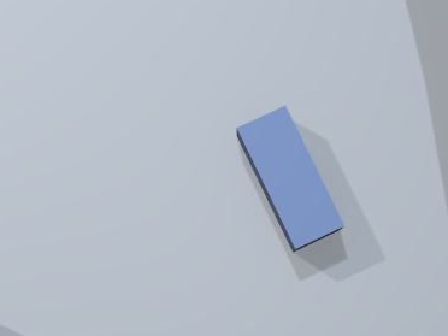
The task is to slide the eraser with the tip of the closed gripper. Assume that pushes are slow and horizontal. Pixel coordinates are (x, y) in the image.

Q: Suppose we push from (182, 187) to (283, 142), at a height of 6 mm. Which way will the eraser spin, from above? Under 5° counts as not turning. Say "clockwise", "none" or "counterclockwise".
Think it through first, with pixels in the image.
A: In the image, it goes mostly right.
The center of mass is at (289, 179).
The push's line passes above the center of mass.
Pushing right, above the center of mass, turns it clockwise.
Answer: clockwise
